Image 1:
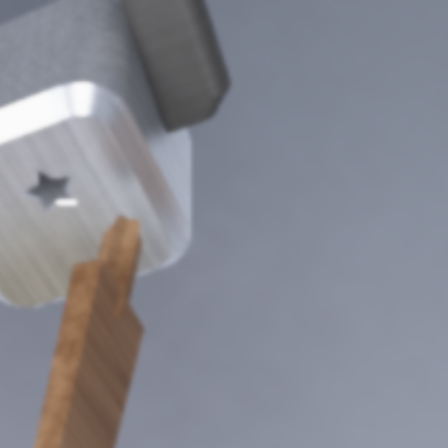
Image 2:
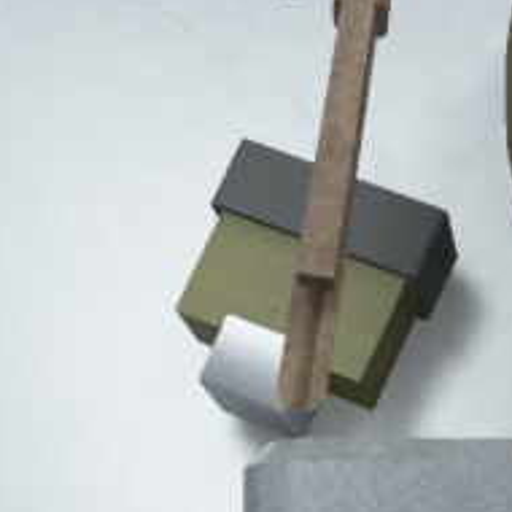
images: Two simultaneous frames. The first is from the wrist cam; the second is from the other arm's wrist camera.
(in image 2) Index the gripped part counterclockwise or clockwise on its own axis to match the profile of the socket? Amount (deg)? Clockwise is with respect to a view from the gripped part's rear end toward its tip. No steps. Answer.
0°

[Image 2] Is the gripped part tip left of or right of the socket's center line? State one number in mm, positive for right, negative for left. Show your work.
Tip at (299, 409), socket at (383, 452)
Gap along the axis ≈ 3.9 mm
Pushed straight in, it lands at (298, 458)
Its miss has a component of 84.6 px left
Scale that way ≈ 13.13 px/mm
Offset = 84.6 / 13.13 = 6.4 mm
=> -6.4

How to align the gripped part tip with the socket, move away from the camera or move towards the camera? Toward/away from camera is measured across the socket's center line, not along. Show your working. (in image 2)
Image 2: tip at (299, 409), socket at (383, 452)
Image 1: tip at (126, 223), socket at (50, 191)
Let g be the gap along the axis, d the offset away from image 2's camera, and s the offset to the right in image 2
s ≈ -6.4 mm
In image 2 it looks 3.3 mm out along the axis: 0.99 g - 0.13 d = 3.3
In image 1 it looks 2.3 mm out along the axis: 0.65 g + 0.65 d + 0.41 s = 2.3
Solving: g = 3.8 mm, d = 3.7 mm
=> Towards

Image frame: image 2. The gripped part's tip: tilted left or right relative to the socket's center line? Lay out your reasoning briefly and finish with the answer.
Tip at (299, 409)
30 mm back along its center line: (358, 32)
If it were straight, that would be at (299, 28)
The difference has a component of 58.8 px right
At about 12.78 px/mm, that's 58.8 / 12.78 = 4.6 mm
Its rear end leans asin(4.6 / 30) = 9° that way, so its tip points left
=> Left
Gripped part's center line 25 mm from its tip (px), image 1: (78, 433)
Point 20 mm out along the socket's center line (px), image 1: (37, 342)
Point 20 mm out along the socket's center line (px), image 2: (383, 188)
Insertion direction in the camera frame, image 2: [0.00, 1.00, -0.04]
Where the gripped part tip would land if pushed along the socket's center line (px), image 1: (127, 196)
